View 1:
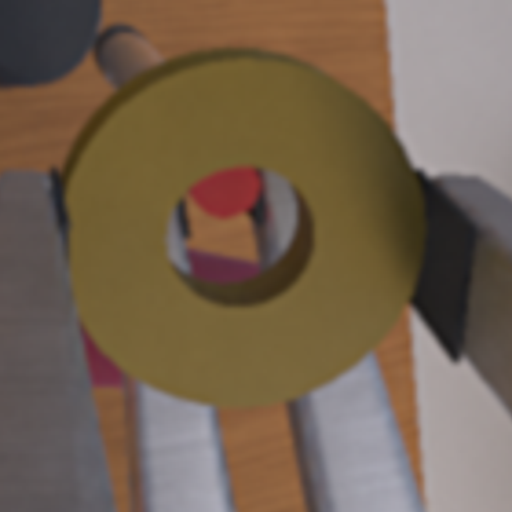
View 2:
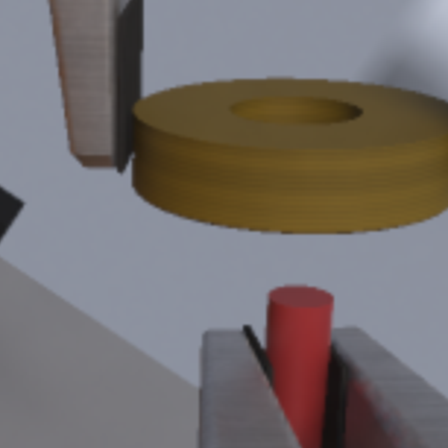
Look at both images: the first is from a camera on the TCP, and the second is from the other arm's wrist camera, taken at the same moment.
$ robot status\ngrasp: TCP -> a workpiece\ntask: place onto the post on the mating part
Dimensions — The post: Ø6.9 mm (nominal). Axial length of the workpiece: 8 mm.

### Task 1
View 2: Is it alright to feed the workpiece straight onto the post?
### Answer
Yes. It's lined up and straight, so slide it straight on.
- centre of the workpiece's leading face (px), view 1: (225, 216)
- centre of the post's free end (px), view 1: (224, 186)
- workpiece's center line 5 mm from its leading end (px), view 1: (235, 229)
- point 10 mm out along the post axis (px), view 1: (242, 209)
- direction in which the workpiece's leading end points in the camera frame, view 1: [0.07, -0.22, 0.97]
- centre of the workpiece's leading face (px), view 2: (289, 187)
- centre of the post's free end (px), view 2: (300, 296)
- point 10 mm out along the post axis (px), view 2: (307, 205)
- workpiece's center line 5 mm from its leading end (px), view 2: (293, 139)
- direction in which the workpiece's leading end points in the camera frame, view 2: [0.02, 0.93, 0.37]
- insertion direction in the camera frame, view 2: [0.02, 0.93, 0.37]
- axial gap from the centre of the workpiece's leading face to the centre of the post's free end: 12 mm
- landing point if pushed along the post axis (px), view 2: (282, 296)
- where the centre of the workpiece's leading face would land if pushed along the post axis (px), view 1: (205, 188)
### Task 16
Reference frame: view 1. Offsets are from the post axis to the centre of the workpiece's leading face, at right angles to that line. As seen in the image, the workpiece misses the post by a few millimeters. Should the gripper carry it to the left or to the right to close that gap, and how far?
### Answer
To the right, 2 mm
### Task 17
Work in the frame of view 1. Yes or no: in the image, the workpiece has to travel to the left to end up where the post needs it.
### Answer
No
